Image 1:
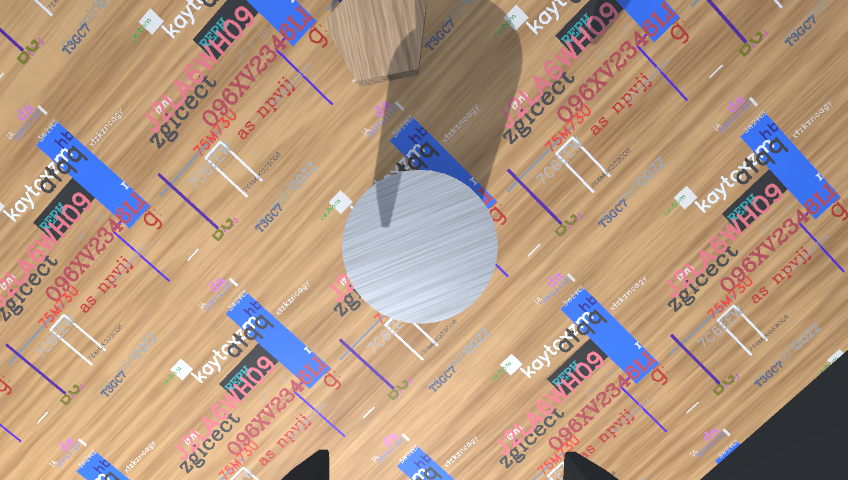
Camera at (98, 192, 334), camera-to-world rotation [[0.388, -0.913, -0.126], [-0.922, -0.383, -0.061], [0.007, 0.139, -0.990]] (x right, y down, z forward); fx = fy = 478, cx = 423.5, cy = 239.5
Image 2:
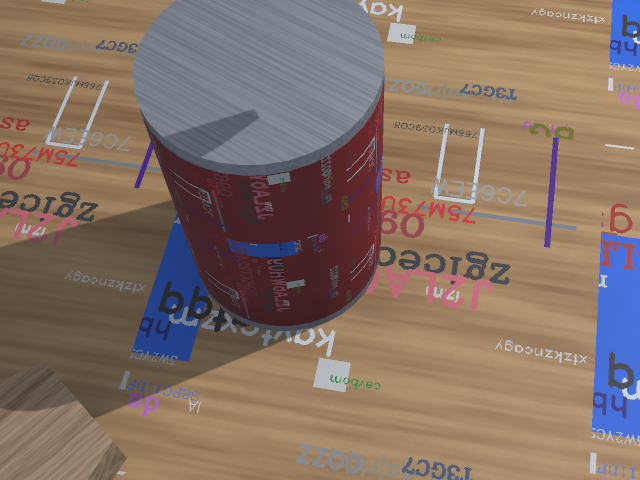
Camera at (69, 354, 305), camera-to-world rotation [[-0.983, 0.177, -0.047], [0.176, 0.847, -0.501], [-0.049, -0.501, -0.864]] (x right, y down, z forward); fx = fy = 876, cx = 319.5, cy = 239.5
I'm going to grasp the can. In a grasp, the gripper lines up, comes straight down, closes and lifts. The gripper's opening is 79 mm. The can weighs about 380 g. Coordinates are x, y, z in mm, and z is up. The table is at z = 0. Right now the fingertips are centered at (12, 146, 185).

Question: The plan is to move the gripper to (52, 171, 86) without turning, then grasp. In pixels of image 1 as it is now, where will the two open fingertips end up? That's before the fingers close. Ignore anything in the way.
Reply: (347, 268) and (496, 269)

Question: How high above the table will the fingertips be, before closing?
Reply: 86 mm

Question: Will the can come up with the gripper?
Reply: Yes

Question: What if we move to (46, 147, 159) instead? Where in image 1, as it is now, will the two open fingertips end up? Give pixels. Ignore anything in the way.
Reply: (370, 344) and (577, 346)

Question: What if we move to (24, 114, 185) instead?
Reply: (428, 466) and (662, 468)
